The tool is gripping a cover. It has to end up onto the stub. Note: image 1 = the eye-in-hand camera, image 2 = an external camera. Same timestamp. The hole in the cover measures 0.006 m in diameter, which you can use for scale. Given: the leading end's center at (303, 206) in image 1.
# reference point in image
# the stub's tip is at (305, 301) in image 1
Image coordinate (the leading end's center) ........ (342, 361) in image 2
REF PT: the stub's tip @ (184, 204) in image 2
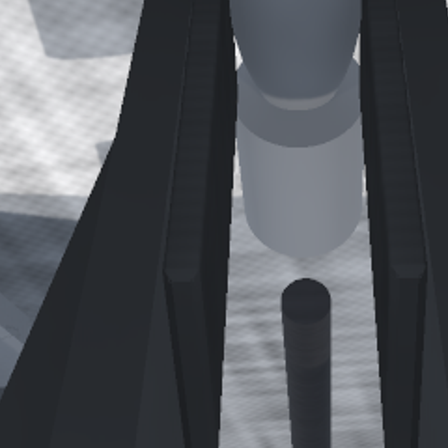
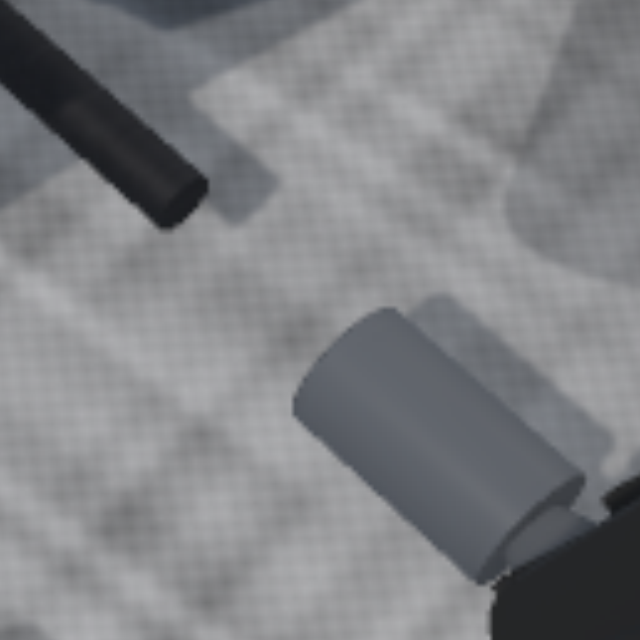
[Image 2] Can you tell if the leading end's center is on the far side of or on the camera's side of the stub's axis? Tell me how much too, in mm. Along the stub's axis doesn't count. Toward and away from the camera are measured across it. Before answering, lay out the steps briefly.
Image 2: leading end at (342, 361), stub at (184, 204)
Image 1: leading end at (303, 206), stub at (305, 301)
Let g be the gap along the axis, d the offset away from image 2's camera, and s the offset downward in image 2
s ≈ 0.9 mm
In image 2 it looks 17.6 mm out along the axis: 0.93 g + 0.37 d = 17.6
In image 1 it looks 9.2 mm out along the axis: 0.42 g + 0.77 d + 0.48 s = 9.2
Solving: g = 18.4 mm, d = 1.4 mm
=> 1.4 mm to the far side
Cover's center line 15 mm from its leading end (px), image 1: (300, 122)
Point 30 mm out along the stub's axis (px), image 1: (300, 157)
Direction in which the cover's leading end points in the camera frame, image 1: [0.03, 0.55, 0.83]
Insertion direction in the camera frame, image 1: [0.03, 0.55, 0.83]
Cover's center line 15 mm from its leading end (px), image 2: (482, 487)
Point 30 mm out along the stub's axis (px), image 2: (454, 446)
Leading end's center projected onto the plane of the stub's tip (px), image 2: (181, 216)
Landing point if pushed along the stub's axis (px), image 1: (306, 288)
